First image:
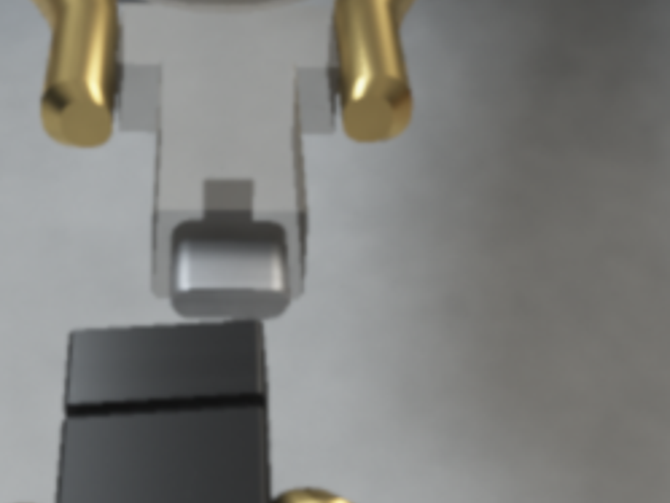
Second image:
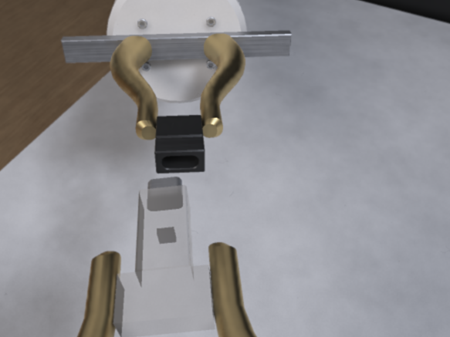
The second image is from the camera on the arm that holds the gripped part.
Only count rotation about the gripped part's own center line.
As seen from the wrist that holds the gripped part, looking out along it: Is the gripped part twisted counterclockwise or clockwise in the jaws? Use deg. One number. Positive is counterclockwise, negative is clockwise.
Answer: 2
